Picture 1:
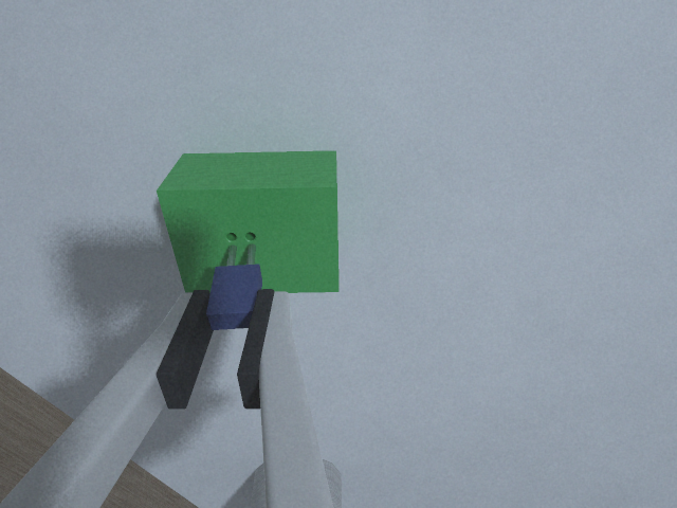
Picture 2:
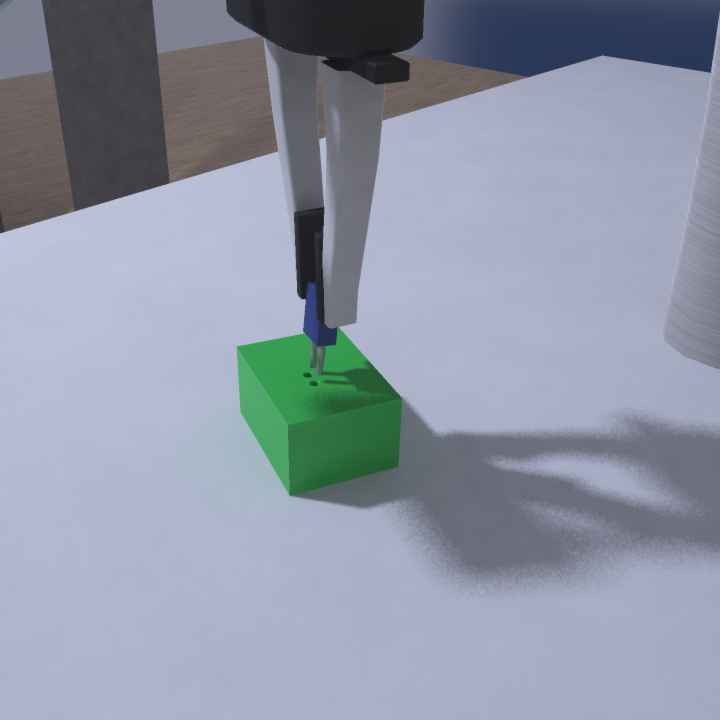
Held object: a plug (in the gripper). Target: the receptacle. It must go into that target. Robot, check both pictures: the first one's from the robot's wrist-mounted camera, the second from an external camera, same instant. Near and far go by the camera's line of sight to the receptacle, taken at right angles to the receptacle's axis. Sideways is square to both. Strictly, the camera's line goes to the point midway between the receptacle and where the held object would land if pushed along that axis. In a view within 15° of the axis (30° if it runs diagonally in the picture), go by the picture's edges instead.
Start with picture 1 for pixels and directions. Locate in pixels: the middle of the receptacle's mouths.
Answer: (240, 237)

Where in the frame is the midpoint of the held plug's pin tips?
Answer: (242, 247)

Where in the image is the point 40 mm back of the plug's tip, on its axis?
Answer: (233, 320)

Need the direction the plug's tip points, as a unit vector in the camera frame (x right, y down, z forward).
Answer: [-0.07, -0.67, 0.74]

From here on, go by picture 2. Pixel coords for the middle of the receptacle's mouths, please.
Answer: (311, 378)

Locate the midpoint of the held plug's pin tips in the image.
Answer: (316, 370)

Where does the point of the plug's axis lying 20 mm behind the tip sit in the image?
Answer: (320, 329)

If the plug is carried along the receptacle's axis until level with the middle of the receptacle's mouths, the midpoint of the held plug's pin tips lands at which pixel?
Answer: (316, 376)

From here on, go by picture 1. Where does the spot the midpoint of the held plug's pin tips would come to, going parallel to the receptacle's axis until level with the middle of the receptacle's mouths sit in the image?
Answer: (244, 242)

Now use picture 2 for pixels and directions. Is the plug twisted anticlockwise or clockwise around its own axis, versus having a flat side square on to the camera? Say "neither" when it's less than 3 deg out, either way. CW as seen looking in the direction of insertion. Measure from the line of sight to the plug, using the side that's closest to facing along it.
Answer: anticlockwise

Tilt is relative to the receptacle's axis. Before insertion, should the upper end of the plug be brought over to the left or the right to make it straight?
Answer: left

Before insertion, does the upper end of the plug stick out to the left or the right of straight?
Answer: right

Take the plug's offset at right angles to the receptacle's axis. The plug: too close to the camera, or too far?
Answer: Too far

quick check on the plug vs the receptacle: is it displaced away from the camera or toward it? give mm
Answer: away from the camera, 2.0 mm

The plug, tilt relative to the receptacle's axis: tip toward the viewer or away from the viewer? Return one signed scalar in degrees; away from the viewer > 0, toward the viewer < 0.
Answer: -5.8

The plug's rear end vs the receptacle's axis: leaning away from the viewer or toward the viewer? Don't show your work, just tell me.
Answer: away

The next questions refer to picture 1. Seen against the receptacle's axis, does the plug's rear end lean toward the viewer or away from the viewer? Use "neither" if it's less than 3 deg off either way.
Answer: away

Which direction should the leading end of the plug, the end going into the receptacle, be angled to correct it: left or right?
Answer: right

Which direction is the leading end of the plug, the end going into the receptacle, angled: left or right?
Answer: left
